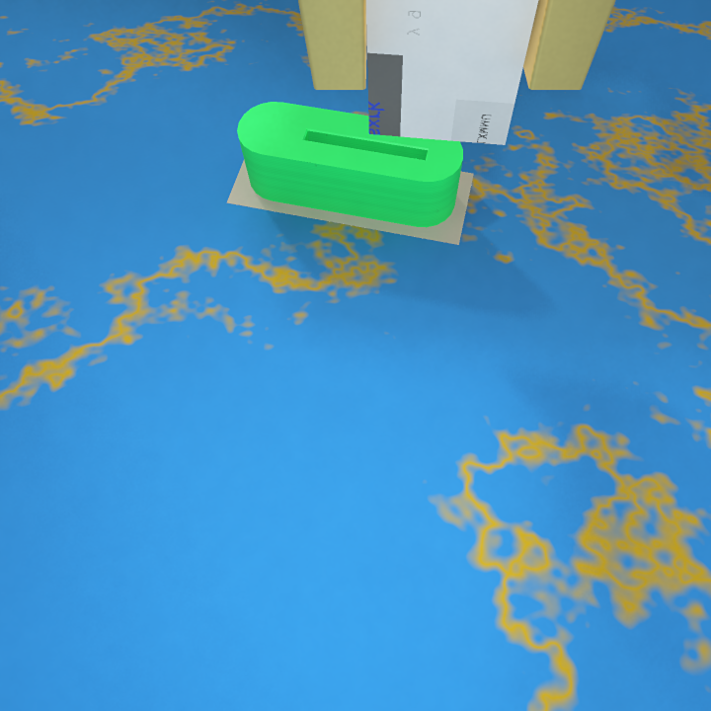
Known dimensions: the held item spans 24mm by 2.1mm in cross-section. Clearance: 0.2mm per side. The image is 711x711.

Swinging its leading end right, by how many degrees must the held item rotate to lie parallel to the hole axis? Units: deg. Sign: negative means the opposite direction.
-0.6
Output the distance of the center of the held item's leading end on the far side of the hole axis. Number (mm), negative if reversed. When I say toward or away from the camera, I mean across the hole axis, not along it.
-7.1
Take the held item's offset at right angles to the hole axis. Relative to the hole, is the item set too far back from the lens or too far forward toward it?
Too far forward toward the lens, 7.1 mm.
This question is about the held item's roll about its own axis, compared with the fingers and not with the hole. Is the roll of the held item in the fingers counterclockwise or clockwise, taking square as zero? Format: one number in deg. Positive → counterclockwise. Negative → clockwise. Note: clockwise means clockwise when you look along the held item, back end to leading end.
-7.0
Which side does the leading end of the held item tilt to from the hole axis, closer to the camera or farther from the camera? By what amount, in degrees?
Closer, 0.8 degrees
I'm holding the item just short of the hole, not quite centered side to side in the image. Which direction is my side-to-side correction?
Leftward.
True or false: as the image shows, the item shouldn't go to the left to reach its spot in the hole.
False
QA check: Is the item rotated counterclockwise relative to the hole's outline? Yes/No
Yes
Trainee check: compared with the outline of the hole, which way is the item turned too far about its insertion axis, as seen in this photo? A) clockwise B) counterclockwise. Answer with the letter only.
B
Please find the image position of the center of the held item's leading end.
(436, 136)
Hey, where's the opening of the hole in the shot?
(365, 144)
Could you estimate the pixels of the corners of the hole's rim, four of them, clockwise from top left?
(307, 129), (427, 149), (425, 159), (304, 139)
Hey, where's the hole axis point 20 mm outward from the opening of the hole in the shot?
(364, 59)
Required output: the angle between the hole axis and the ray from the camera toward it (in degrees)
43.2 degrees
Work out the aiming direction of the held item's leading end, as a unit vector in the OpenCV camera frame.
[0.04, 0.44, 0.90]
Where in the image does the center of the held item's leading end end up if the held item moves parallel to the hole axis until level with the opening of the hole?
(432, 174)
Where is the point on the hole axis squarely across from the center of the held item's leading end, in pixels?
(364, 104)
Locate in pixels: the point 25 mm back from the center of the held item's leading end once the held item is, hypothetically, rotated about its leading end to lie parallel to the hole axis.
(451, 8)
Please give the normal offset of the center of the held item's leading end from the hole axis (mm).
15.0 mm
